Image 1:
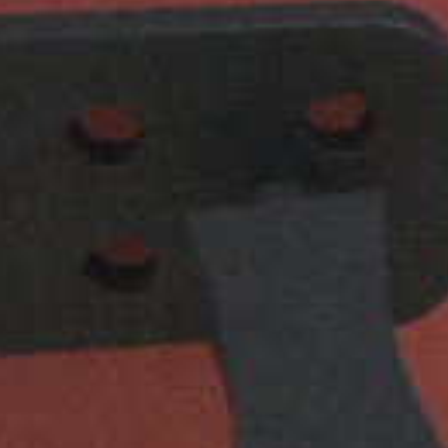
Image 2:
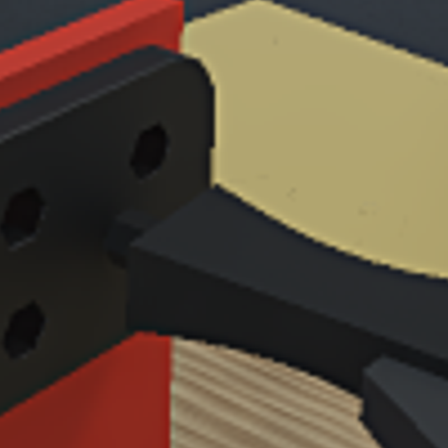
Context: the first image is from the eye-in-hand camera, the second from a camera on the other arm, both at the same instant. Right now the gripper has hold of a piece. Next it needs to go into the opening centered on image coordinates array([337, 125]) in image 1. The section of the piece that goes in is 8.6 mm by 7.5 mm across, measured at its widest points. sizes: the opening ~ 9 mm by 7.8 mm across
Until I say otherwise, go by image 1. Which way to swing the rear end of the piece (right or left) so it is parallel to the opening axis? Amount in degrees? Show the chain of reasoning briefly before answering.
Leading end at (279,208)
30 mm back along its center line: (311,371)
If it were straight, that would be at (281,369)
The difference has a component of 30.1 px right
At about 10.15 px/mm, that's 30.1 / 10.15 = 3.0 mm
Its rear end leans asin(3.0 / 30) = 6° that way, so its leading end points left
Answer: left, 6 degrees
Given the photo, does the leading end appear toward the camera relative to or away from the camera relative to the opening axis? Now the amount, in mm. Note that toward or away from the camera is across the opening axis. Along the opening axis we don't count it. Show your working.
Image 1: leading end at (279,208), opening at (337,125)
Image 2: leading end at (119,235), opening at (150,152)
Let g be the gap along the axis, d the offset away from image 1's camera, and s the offset to the right in image 1
s ≈ -7.3 mm
In image 1 it looks 9.2 mm out along the axis: 0.47 g + 0.88 d + 0.04 s = 9.2
In image 2 it looks 0.2 mm out along the axis: 0.83 g + 0.31 d + 0.47 s = 0.2
Solving: g = 0.4 mm, d = 10.6 mm
Answer: away, 10.6 mm
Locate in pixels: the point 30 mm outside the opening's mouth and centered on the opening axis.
(351,272)
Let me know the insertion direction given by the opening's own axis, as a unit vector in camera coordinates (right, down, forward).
[-0.12, -0.42, 0.90]
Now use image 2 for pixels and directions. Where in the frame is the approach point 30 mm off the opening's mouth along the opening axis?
(320,217)
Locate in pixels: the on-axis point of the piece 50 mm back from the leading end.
(430,349)
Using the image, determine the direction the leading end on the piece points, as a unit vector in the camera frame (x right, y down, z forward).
[-0.84, -0.23, 0.50]
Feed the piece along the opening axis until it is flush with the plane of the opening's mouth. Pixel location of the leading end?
(116,234)
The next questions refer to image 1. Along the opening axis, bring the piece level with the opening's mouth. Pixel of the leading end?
(279,205)
